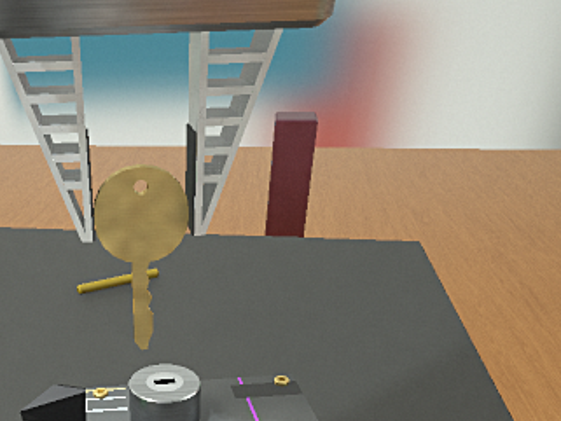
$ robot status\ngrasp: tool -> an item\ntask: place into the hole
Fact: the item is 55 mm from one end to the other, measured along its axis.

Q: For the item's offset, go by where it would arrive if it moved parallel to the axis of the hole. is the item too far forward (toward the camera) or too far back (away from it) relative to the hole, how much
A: too far back, 2.0 mm

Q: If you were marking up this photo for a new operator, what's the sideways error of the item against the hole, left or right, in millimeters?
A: Left, 6.5 mm
